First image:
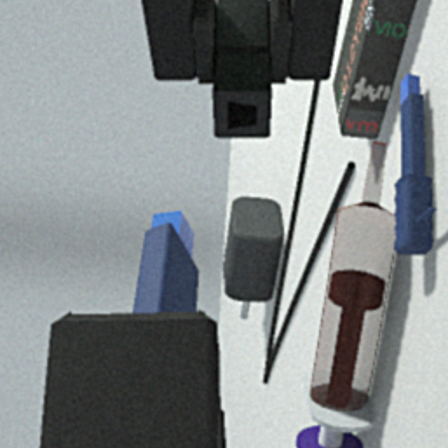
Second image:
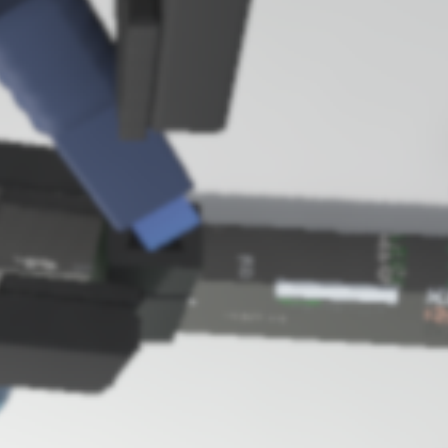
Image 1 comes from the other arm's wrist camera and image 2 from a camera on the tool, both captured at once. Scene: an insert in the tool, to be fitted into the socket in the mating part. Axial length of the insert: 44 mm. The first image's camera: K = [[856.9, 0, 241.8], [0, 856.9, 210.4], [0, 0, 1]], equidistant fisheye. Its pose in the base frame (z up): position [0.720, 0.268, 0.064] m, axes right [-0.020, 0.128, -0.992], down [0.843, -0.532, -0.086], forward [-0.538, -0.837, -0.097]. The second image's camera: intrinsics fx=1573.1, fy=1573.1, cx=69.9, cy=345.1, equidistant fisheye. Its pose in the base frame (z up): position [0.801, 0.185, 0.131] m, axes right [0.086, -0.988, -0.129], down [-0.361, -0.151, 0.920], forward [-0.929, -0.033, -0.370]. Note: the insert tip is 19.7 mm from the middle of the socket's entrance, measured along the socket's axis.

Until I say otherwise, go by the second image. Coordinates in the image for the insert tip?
(168, 223)

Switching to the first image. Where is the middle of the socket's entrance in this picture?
(242, 115)

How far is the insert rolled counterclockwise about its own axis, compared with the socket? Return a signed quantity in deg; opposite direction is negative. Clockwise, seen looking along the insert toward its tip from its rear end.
24

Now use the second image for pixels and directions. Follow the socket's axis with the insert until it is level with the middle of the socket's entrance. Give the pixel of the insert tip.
(142, 303)

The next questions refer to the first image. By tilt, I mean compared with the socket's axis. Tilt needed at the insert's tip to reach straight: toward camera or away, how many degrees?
Toward, 25°

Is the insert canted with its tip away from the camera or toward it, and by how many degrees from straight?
Tip away from the camera, 25°

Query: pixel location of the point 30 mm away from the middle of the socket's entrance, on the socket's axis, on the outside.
(242, 301)

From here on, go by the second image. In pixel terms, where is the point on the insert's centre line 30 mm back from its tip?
(64, 69)

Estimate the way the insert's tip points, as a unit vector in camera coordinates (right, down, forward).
[0.34, 0.36, 0.87]

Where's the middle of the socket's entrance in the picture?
(155, 233)

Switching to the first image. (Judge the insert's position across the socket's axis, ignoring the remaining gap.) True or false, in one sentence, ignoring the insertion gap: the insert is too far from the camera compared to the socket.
False, it is not too far from the camera.

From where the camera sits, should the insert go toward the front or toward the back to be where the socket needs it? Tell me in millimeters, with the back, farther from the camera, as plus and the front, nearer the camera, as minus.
+1.2 mm

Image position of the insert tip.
(175, 225)

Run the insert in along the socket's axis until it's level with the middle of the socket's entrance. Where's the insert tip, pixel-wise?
(181, 108)

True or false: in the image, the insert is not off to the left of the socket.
False

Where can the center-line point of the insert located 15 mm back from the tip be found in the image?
(167, 296)
